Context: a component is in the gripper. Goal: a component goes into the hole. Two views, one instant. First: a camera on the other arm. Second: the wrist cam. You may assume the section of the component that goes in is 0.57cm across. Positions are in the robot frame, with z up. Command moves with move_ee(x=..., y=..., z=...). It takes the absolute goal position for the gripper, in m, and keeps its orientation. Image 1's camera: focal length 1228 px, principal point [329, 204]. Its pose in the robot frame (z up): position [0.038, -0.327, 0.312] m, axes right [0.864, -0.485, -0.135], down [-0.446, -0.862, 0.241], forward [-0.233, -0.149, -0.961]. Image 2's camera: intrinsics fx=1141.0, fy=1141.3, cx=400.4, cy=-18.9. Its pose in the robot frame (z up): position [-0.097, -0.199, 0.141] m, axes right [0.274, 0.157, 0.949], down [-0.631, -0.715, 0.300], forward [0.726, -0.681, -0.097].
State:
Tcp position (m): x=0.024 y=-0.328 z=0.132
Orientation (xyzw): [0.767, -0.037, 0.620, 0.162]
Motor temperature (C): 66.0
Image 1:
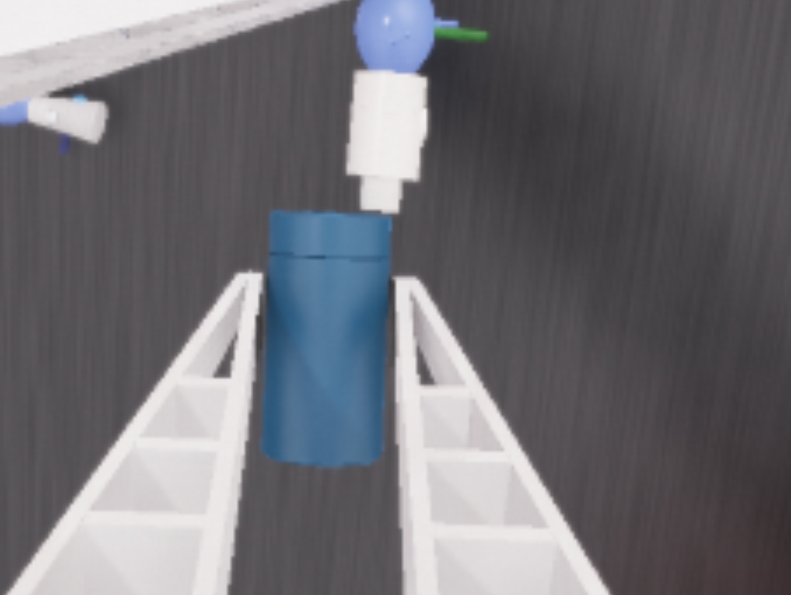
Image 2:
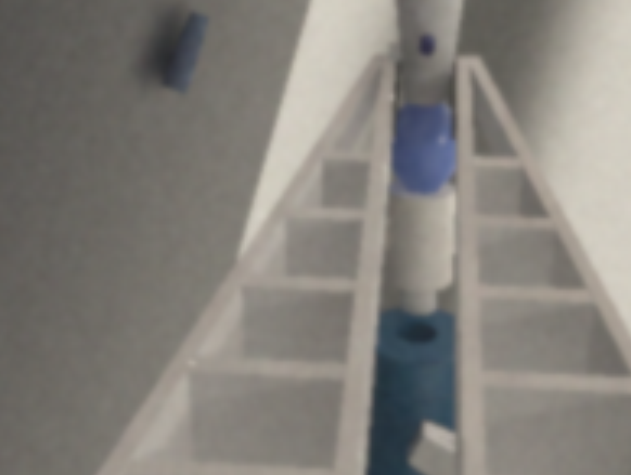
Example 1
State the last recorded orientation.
[0.767, -0.037, 0.620, 0.162]

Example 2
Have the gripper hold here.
move_ee(x=0.024, y=-0.328, z=0.132)
